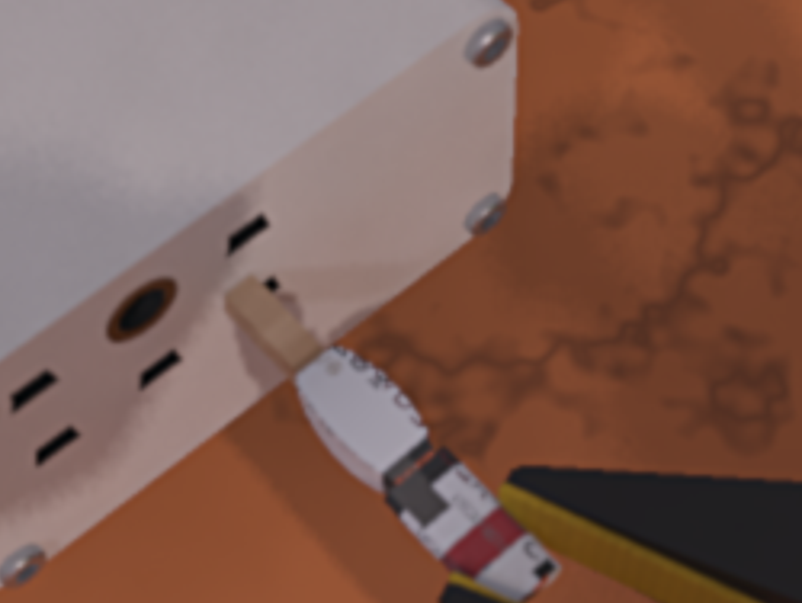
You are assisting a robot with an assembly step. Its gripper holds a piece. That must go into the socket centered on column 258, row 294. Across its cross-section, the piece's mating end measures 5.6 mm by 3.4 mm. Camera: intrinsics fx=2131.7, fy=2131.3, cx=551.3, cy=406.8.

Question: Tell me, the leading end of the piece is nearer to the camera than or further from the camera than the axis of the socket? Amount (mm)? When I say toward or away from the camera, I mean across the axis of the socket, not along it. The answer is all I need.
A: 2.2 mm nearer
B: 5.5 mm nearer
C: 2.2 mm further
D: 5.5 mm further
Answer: B
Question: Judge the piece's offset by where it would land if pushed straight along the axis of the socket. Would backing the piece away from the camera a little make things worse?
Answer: No
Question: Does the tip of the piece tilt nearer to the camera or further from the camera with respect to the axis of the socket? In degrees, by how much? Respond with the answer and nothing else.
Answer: Nearer, 3 degrees
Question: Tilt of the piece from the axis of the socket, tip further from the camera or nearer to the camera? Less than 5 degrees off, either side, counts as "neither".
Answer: neither
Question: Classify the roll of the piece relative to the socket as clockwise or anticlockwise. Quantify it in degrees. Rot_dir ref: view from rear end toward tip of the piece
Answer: Hard to tell from this view: somewhere between 4 degrees clockwise and 29 degrees anticlockwise. I'd look again from closer, or from another side.
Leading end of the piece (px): (239, 289)
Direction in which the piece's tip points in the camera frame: [-0.68, -0.69, 0.24]
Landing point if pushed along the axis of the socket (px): (238, 288)
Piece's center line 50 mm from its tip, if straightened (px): (513, 581)
